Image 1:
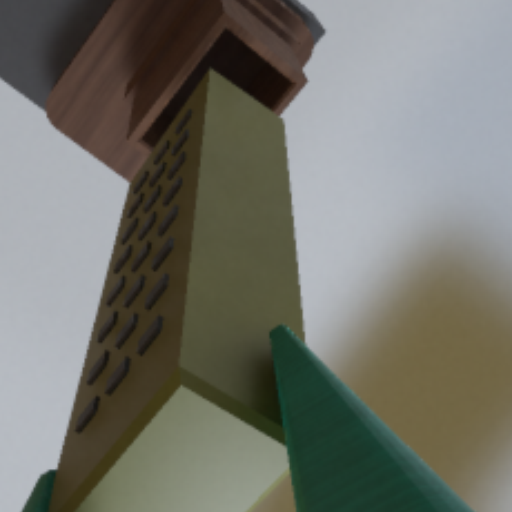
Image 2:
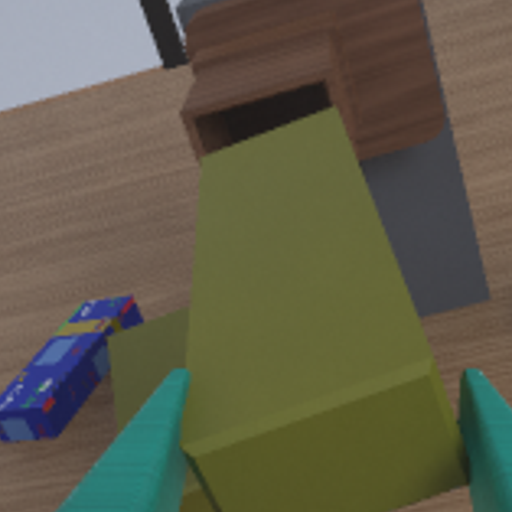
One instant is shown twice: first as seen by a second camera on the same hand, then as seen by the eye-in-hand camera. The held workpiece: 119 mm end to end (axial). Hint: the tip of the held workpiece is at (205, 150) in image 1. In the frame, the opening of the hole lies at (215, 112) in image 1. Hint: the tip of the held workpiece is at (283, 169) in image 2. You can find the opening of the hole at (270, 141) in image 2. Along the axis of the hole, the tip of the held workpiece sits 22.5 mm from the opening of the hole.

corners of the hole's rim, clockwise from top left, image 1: (225, 27), (293, 83), (206, 189), (140, 139)
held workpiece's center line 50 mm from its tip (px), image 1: (195, 249)
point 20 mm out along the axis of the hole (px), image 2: (265, 168)
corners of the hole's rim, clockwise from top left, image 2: (192, 119), (323, 82), (346, 162), (220, 197)
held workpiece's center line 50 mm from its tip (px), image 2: (297, 253)
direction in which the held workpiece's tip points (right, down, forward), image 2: [-0.09, -0.47, 0.88]
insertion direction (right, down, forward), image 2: [0.00, -0.49, 0.87]
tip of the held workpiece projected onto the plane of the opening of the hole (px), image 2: (287, 139)
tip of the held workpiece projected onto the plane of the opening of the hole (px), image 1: (203, 123)

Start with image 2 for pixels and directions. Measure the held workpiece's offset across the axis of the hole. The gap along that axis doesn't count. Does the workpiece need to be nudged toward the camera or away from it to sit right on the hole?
Away from it

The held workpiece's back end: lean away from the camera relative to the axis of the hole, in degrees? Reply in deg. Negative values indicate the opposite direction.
-2

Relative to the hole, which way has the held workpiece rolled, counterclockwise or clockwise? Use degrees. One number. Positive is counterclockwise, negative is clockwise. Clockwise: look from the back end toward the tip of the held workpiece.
4

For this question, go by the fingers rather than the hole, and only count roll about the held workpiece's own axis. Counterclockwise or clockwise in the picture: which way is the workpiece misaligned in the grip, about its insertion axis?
counterclockwise

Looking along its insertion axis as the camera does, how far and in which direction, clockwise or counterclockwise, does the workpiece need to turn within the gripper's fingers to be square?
It needs to turn 20° clockwise in the fingers.

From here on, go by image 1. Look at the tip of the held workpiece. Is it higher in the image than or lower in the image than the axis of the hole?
lower

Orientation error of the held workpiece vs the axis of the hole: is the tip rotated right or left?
right

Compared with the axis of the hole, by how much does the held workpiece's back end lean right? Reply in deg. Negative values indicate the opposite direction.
-3
